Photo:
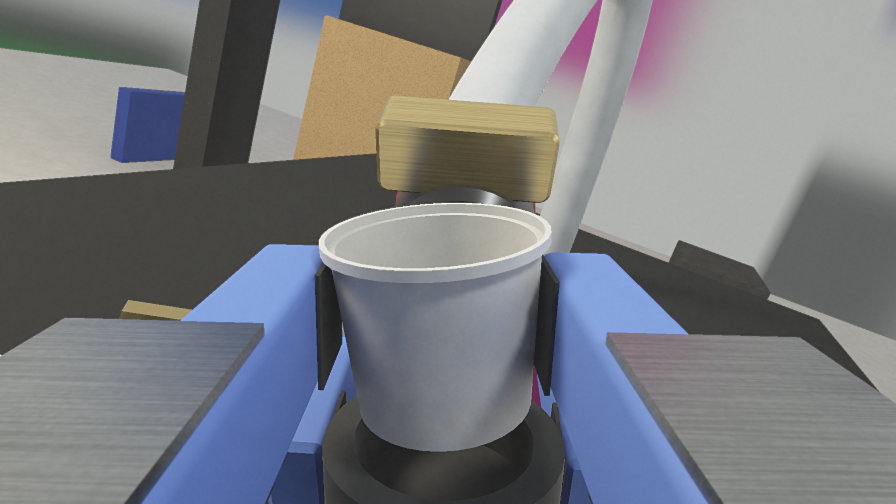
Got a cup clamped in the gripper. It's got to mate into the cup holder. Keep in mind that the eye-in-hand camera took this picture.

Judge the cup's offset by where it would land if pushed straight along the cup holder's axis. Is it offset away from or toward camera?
Toward

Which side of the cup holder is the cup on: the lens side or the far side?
the lens side

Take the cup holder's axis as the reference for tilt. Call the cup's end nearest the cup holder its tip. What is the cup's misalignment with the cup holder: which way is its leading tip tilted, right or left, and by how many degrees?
Right, 5 degrees

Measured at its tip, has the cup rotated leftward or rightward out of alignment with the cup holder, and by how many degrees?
Rightward, 5°
